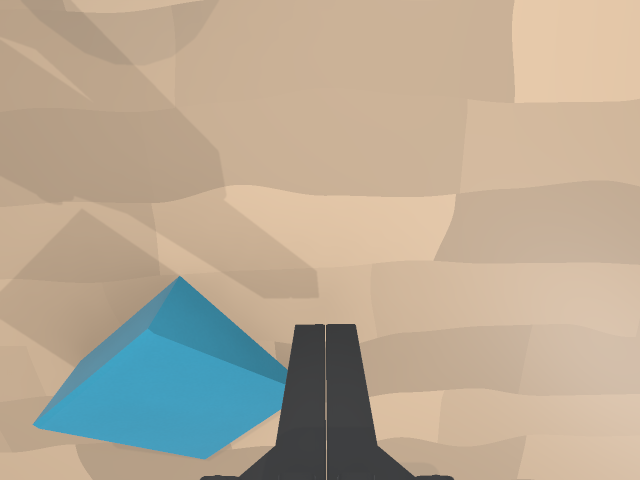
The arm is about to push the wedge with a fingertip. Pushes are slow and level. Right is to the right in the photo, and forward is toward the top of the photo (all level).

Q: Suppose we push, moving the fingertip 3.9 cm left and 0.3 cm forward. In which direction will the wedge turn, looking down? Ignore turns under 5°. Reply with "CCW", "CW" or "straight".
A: CCW

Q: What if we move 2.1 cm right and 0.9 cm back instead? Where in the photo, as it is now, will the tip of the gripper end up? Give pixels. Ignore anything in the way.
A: (398, 362)

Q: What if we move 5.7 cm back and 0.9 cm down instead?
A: (324, 450)

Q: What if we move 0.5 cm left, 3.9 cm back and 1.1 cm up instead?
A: (307, 464)

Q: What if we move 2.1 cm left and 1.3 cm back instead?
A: (253, 371)

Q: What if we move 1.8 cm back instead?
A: (325, 386)
